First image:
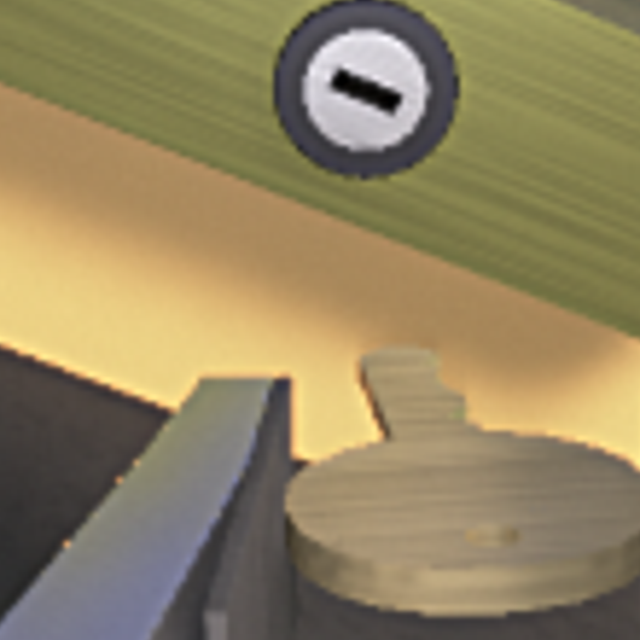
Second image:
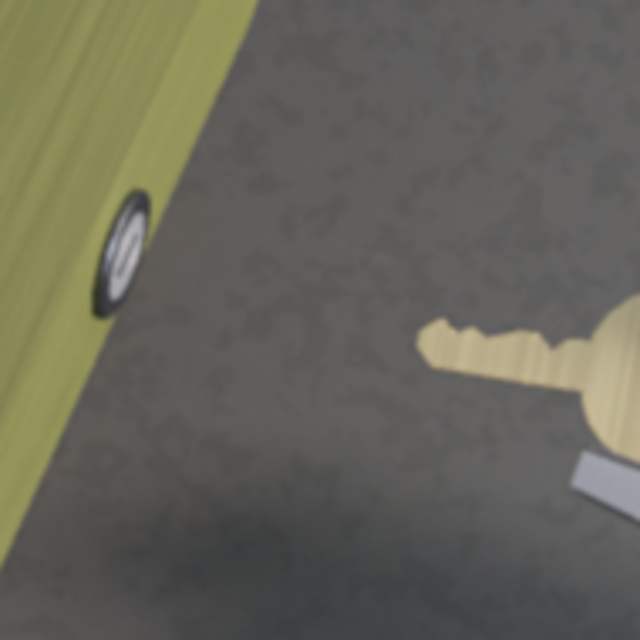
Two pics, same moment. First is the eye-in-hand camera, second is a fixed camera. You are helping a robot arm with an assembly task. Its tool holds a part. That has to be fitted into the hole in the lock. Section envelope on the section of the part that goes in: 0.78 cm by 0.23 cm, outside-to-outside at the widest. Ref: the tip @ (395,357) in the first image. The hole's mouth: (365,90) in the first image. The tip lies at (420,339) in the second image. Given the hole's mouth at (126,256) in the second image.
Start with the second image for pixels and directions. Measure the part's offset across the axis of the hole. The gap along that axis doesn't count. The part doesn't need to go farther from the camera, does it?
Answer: No, it doesn't.
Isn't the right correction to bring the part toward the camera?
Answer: Yes
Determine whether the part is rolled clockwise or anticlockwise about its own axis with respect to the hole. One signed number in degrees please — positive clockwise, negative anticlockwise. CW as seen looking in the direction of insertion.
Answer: -24
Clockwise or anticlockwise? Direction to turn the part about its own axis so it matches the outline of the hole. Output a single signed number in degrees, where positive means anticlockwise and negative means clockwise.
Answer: -24
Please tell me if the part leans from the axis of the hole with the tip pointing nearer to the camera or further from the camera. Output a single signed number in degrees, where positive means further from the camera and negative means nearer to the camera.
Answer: 4
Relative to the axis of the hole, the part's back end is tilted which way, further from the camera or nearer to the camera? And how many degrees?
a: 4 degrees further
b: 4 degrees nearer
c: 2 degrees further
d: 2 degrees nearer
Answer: b
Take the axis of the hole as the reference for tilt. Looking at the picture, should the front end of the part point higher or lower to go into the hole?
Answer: higher
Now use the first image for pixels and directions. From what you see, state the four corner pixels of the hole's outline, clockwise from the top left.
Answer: (336,65), (404,93), (394,115), (327,87)
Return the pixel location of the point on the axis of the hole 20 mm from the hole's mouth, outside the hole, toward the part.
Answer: (363,137)
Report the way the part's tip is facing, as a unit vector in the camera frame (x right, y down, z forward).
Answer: [-0.18, -0.25, 0.95]
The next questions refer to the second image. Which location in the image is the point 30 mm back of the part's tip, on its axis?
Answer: (608,370)
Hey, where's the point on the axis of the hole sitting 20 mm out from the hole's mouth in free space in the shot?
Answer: (248,296)
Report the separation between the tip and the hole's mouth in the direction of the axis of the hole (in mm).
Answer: 45.0 mm
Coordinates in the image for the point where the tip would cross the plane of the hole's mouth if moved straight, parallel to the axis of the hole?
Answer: (150,251)
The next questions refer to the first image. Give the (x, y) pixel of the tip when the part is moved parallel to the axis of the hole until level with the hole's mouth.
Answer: (394,213)
